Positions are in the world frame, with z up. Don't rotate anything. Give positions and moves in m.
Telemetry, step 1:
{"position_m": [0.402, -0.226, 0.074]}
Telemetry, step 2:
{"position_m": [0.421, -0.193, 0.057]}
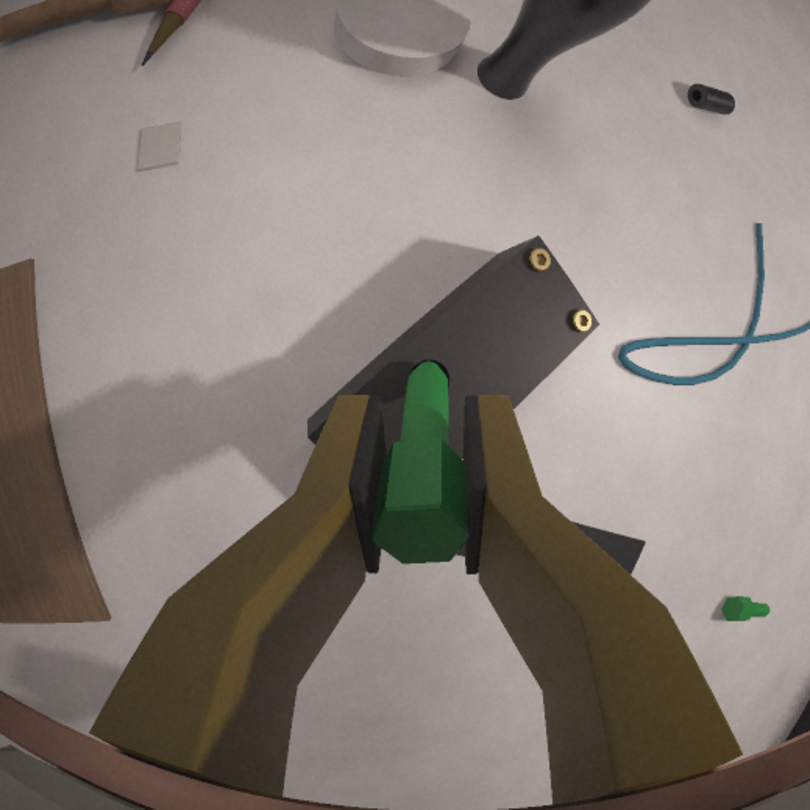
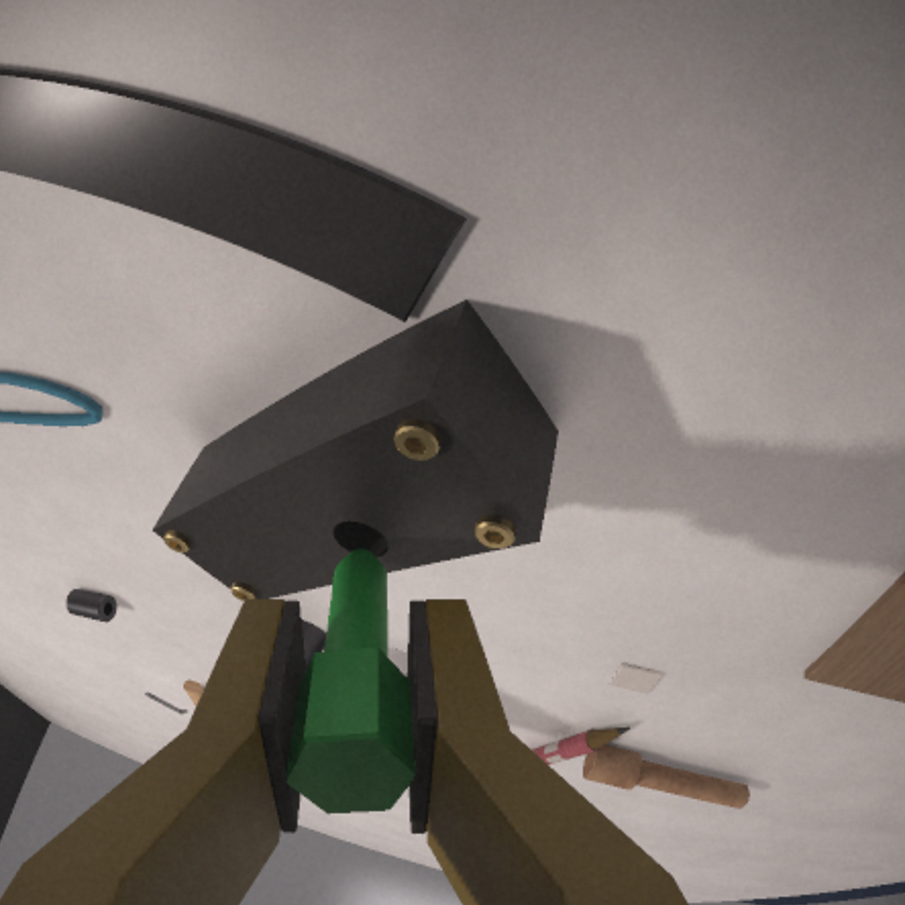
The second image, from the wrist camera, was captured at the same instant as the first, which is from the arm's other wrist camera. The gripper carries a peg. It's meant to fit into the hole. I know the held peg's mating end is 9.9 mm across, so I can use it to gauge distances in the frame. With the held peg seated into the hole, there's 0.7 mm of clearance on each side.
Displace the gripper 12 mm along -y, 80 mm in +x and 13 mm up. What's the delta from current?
[0.080, -0.012, 0.013]
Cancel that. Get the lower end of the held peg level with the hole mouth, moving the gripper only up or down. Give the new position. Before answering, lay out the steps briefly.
Now at [0.421, -0.193, 0.057]
Move by [0.000, 0.000, -0.003]
x: 0.421 + 0.000 = 0.421
y: -0.193 + 0.000 = -0.193
z: 0.057 - 0.003 = 0.054
Answer: [0.421, -0.193, 0.054]
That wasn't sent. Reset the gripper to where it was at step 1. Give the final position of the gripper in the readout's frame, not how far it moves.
[0.402, -0.226, 0.074]
